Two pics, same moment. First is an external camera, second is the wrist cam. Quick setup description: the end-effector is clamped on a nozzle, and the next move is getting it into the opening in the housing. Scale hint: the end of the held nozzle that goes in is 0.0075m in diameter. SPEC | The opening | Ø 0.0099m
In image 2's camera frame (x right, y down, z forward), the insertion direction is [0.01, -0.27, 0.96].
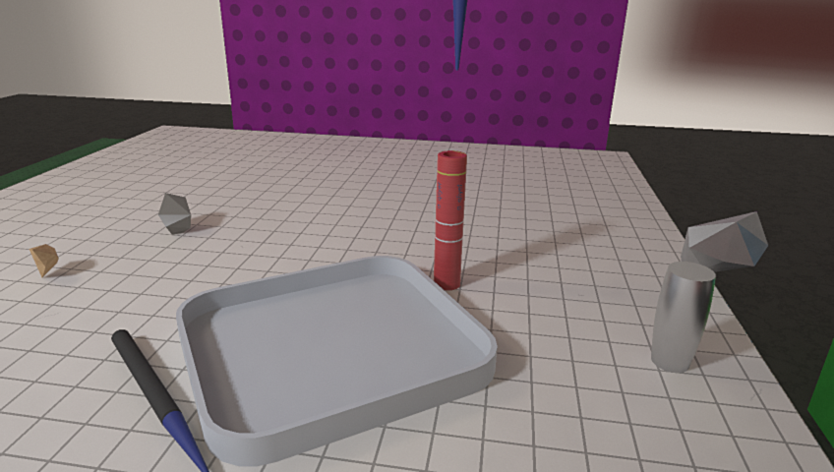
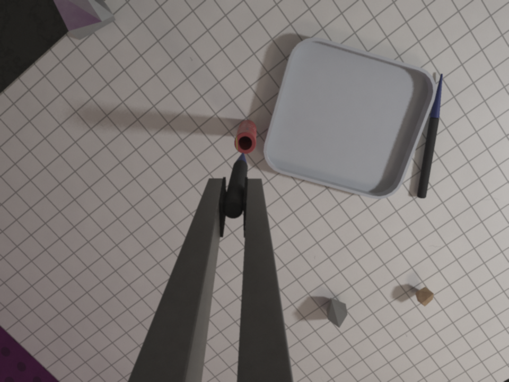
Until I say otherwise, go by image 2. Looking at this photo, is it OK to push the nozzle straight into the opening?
Yes. It's lined up and straight, so guide it straight in.
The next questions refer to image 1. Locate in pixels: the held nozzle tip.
[457, 70]
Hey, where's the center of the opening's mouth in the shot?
[452, 154]
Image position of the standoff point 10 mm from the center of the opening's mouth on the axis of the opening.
[453, 135]
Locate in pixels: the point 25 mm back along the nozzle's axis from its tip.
[459, 14]
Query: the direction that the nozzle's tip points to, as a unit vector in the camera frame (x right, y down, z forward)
[-0.02, 0.92, 0.40]
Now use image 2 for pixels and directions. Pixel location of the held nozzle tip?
[242, 153]
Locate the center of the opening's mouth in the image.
[245, 143]
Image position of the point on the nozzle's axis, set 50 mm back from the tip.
[239, 173]
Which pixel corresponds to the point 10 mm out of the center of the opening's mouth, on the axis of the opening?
[244, 145]
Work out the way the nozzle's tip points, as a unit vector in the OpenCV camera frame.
[0.01, -0.27, 0.96]
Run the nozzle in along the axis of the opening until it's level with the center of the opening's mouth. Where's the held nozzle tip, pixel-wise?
[244, 142]
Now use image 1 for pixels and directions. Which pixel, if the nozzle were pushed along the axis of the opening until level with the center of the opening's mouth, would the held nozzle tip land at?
[453, 154]
